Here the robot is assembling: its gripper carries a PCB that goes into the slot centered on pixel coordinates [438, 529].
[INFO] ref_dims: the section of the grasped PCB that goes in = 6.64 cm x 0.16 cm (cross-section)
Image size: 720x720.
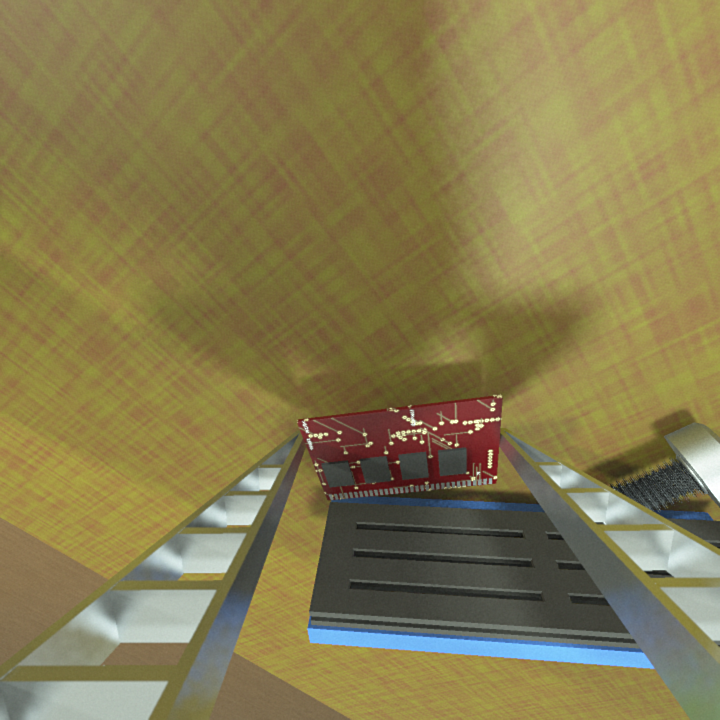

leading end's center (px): (410, 490)
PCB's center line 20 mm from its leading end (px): (404, 458)
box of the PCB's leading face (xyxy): [330, 480, 493, 500]
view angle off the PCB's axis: 34°
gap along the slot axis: 18.4 mm
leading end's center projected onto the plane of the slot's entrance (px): (408, 520)

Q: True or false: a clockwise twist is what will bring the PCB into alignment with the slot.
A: True

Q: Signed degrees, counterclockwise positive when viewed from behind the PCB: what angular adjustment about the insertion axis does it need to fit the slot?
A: -4

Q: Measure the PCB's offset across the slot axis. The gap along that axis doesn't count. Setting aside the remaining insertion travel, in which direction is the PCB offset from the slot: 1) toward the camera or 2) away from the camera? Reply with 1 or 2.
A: 2

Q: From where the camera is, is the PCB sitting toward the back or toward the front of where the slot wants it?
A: back

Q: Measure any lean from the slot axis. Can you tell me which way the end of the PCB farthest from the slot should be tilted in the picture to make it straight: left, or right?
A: Right

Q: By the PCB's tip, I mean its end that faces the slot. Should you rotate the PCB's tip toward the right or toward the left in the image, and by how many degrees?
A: Toward the left, 7°

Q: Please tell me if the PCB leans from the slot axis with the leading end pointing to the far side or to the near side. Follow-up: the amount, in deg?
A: 8° to the far side

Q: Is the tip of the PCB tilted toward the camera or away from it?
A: away
